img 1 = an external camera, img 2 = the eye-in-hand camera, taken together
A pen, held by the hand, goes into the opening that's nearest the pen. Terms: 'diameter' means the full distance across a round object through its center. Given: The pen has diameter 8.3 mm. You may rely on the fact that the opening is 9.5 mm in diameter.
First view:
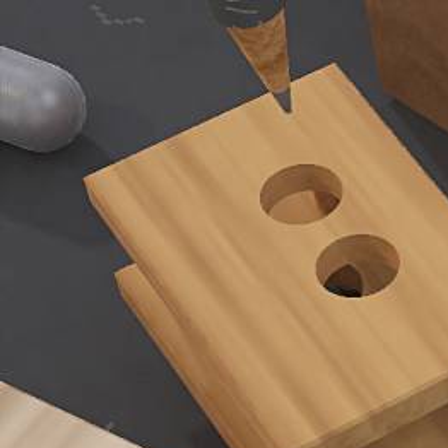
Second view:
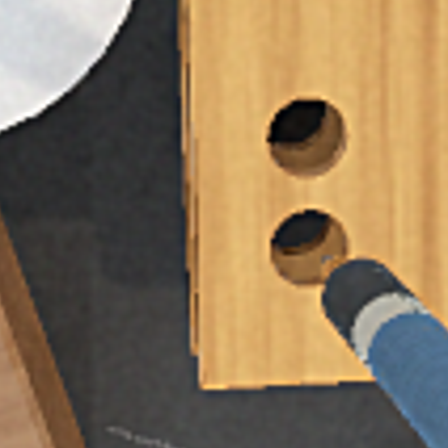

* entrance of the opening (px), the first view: (301, 194)
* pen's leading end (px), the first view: (288, 111)
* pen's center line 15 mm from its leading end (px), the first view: (253, 15)
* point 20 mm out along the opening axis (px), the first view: (272, 69)
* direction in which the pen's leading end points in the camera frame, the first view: [0.06, 0.56, 0.83]
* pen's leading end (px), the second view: (326, 258)
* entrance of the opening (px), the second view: (309, 248)
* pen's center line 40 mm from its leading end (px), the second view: (410, 354)
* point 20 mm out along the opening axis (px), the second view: (329, 289)
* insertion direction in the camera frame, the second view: [-0.04, -0.39, 0.92]
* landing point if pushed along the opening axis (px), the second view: (310, 227)
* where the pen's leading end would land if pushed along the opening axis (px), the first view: (310, 208)
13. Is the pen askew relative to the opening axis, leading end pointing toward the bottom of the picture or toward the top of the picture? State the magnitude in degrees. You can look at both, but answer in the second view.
0°
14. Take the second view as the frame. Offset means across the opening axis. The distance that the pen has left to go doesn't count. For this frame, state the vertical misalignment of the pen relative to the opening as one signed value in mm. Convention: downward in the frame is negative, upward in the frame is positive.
+2.6 mm
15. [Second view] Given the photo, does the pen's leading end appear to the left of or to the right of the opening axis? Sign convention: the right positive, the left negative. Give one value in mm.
0.1
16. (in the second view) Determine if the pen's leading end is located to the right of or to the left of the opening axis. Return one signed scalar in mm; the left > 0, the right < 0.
-0.1
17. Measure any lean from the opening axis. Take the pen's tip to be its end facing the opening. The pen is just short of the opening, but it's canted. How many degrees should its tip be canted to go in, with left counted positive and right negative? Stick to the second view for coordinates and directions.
-5°
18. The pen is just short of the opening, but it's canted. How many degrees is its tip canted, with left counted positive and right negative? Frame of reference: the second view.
+5°
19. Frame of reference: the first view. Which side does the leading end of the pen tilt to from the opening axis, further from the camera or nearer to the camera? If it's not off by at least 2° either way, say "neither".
neither
